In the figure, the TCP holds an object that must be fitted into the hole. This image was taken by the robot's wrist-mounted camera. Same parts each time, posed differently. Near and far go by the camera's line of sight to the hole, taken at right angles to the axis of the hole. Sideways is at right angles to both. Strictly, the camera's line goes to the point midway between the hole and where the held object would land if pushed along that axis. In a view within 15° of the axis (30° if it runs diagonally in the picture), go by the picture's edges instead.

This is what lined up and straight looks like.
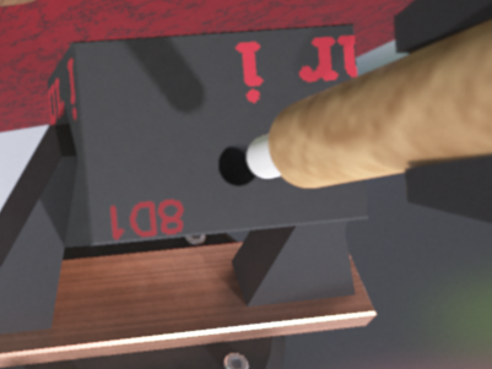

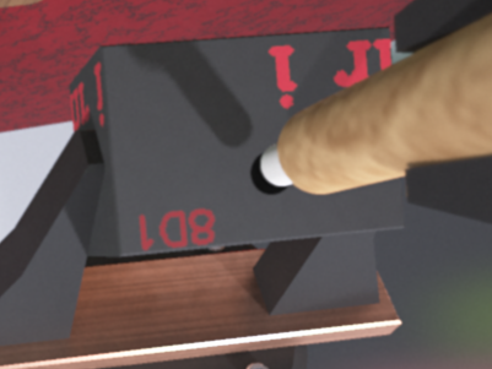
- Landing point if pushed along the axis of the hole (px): (264, 168)

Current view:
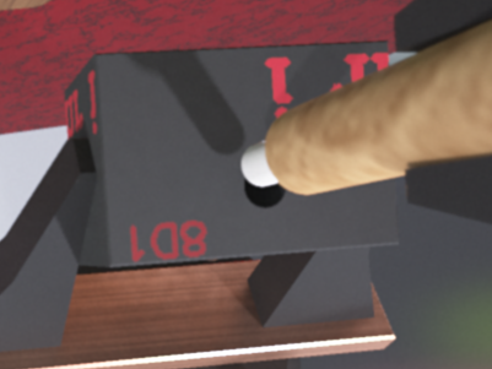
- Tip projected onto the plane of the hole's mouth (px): (248, 168)

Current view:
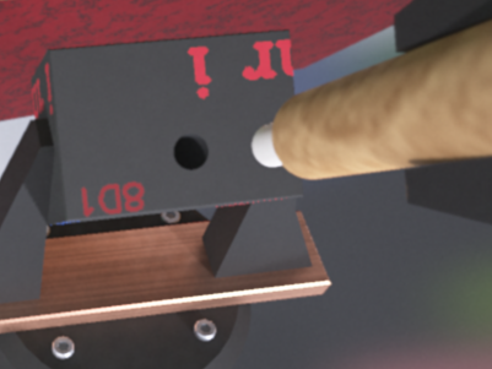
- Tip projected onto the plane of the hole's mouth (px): (198, 167)

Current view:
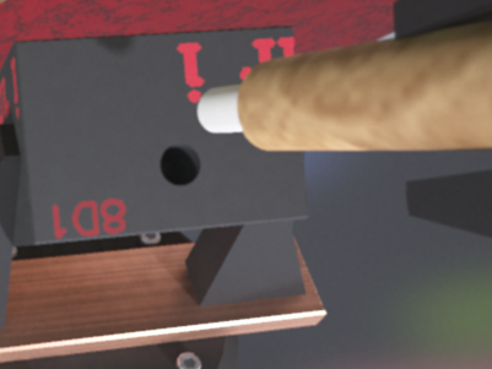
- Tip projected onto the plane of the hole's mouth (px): (181, 126)

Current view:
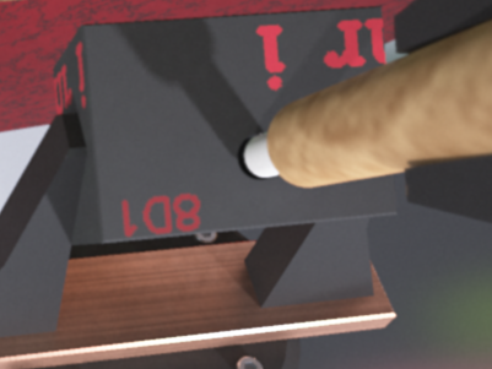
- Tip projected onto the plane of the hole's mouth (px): (257, 157)

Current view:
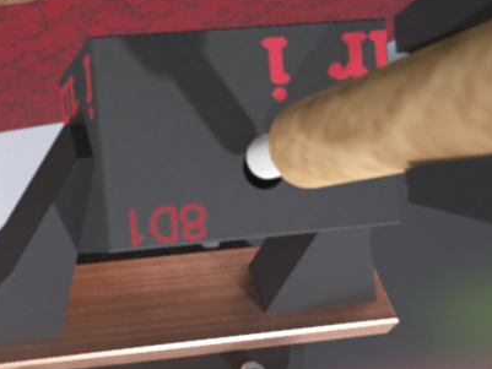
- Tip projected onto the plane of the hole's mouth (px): (256, 159)

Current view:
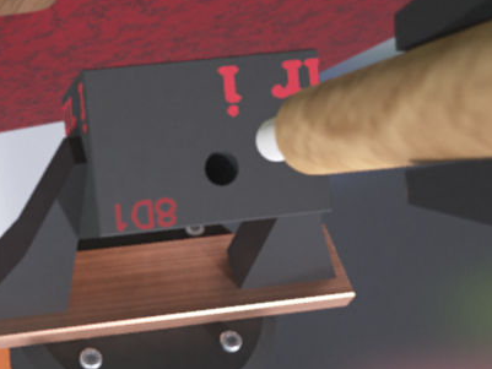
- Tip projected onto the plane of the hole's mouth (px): (199, 166)
